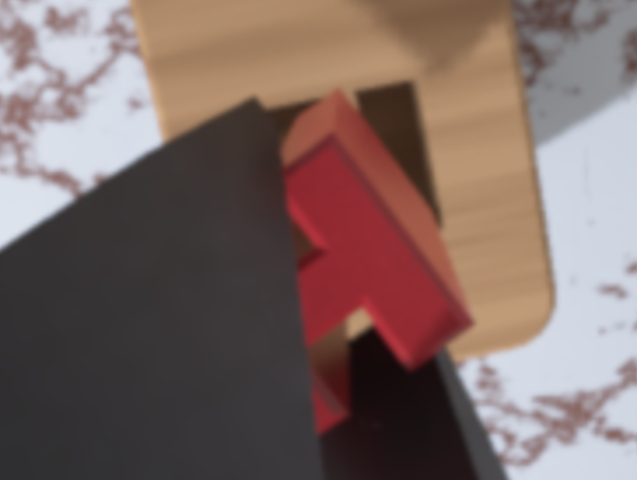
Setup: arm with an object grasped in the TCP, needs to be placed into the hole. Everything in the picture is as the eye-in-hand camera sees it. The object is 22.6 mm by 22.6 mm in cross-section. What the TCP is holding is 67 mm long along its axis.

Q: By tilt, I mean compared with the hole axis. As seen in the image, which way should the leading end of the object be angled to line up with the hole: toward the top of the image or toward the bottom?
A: top

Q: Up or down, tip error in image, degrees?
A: Down 6°

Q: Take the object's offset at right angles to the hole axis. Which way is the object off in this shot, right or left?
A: It's off to the left.

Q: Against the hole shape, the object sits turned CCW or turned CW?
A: CCW

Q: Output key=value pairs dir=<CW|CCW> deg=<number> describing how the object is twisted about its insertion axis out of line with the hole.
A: dir=CCW deg=25

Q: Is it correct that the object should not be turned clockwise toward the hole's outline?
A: No
